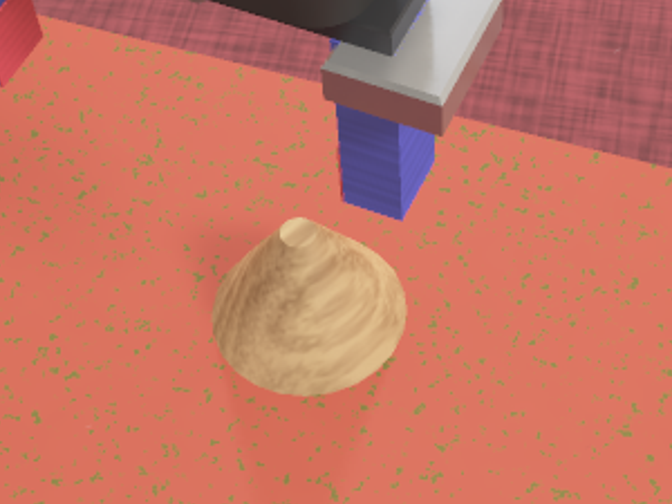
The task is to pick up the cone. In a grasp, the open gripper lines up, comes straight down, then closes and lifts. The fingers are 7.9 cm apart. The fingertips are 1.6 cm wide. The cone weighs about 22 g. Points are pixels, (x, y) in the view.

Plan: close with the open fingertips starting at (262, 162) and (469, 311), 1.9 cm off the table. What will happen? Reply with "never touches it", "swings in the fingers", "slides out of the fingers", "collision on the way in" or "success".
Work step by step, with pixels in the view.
Way in: clear.
The fingers overlap it by 0.6 cm from their tips.
They meet a corner or a slope.
That's too steep for friction to hold.
Answer: slides out of the fingers
